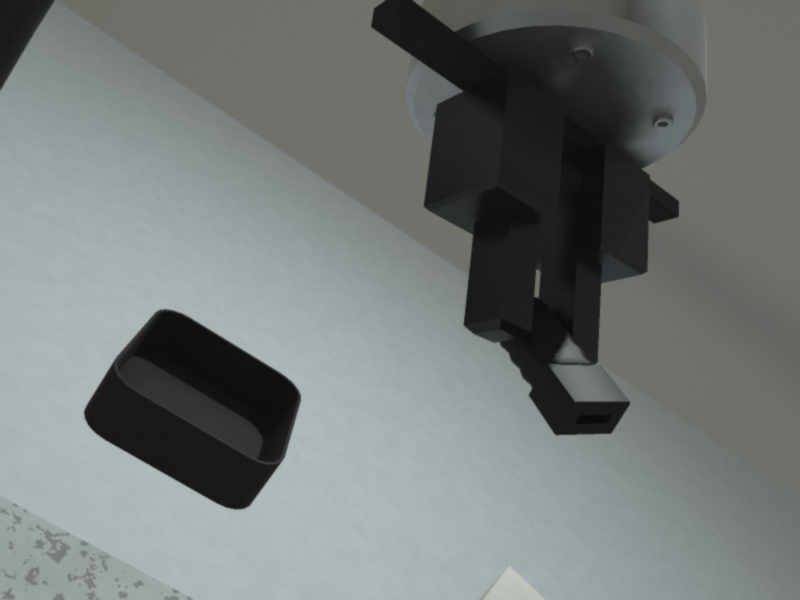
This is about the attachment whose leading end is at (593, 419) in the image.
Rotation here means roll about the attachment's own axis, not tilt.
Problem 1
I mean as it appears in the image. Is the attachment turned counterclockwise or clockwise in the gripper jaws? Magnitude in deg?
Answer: counterclockwise, 19 deg
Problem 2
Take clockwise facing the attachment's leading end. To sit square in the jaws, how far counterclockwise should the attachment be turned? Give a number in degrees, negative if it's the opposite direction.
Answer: -19
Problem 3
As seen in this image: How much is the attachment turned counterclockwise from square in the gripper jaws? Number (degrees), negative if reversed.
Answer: 19
